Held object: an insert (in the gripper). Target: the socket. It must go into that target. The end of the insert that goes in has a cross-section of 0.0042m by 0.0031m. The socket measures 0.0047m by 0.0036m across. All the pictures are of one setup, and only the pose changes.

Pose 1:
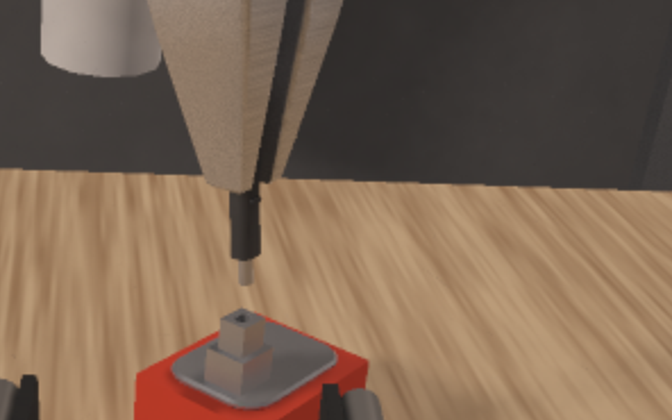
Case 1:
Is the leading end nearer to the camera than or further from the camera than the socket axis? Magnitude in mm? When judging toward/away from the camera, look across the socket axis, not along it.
Further, 3.0 mm

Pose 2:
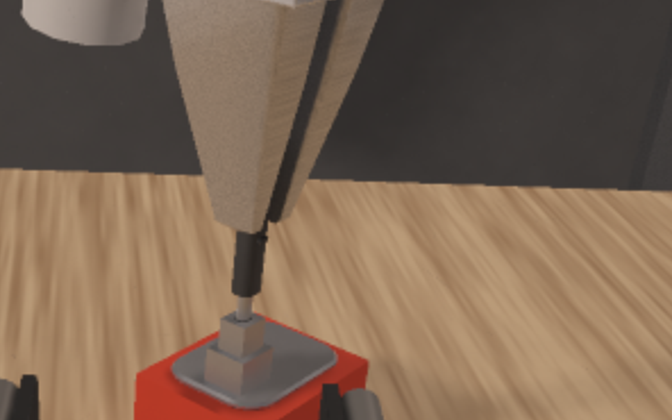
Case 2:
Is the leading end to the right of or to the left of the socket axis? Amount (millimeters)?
0.0 mm
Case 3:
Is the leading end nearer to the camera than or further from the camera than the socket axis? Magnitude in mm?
0.0 mm

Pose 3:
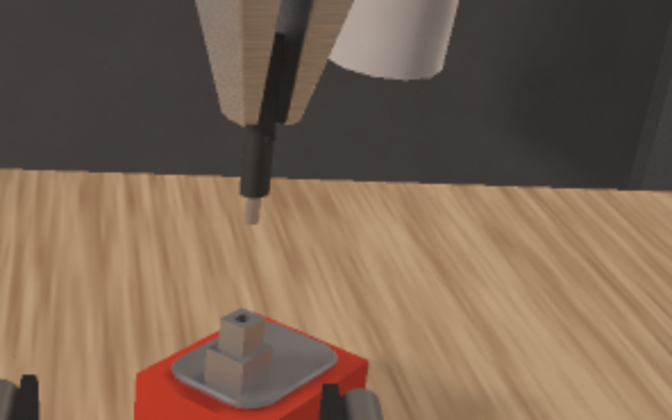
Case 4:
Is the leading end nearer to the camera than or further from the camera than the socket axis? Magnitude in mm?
Further, 9.6 mm

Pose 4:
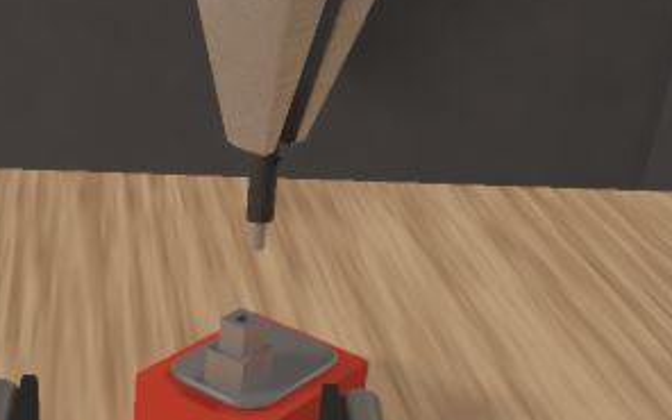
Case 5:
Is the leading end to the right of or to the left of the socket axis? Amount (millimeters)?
Right, 1.9 mm
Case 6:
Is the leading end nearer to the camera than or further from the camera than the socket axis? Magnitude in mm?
Further, 0.5 mm

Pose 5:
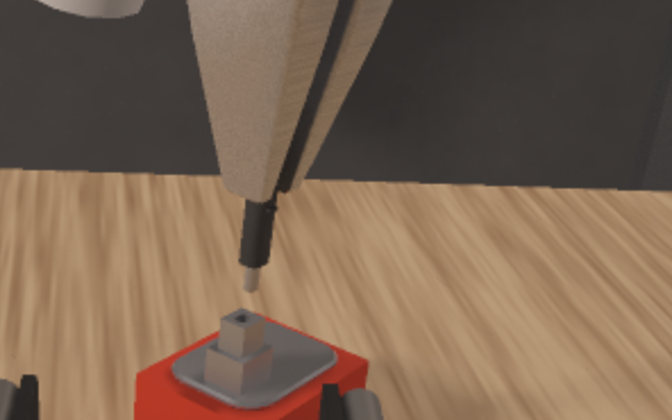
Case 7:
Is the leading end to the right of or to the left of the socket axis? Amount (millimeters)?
Right, 1.1 mm
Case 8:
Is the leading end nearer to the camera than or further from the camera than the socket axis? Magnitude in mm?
Nearer, 0.7 mm

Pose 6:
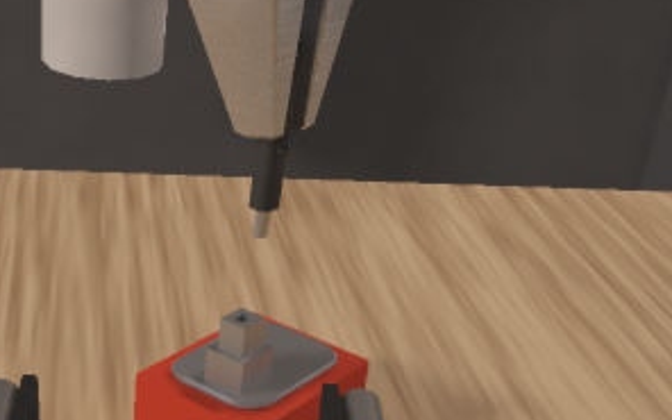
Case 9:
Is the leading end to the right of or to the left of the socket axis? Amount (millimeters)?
Right, 2.0 mm
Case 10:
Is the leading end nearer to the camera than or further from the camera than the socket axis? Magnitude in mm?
Nearer, 0.8 mm
